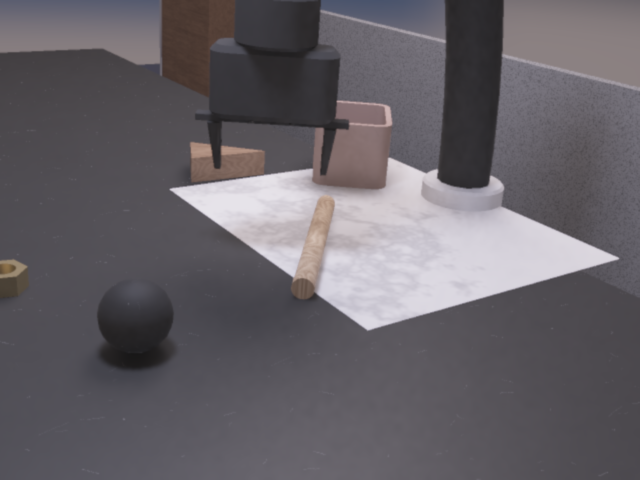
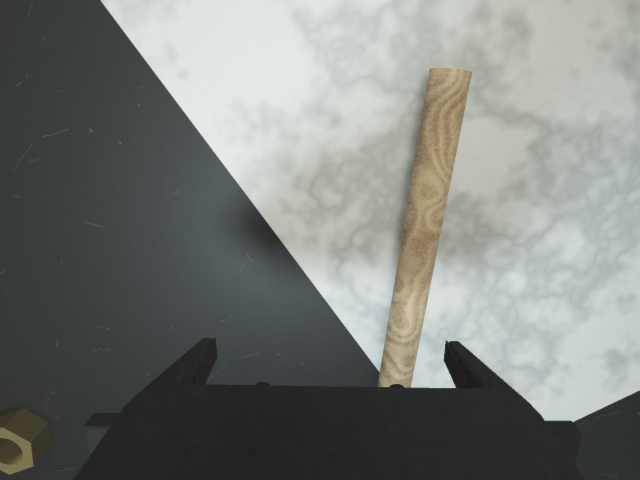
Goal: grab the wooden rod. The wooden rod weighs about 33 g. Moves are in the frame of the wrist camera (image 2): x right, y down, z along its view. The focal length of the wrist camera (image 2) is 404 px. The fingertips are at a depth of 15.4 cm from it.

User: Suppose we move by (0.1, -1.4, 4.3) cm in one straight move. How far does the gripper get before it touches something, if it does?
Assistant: All the way

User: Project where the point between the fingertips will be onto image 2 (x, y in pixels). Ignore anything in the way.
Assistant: (330, 296)

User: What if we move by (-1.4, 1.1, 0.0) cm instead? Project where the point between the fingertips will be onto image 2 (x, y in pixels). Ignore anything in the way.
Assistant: (293, 376)

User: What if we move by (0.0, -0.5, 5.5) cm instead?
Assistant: (327, 309)

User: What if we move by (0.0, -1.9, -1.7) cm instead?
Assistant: (330, 305)

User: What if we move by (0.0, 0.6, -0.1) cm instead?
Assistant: (329, 365)
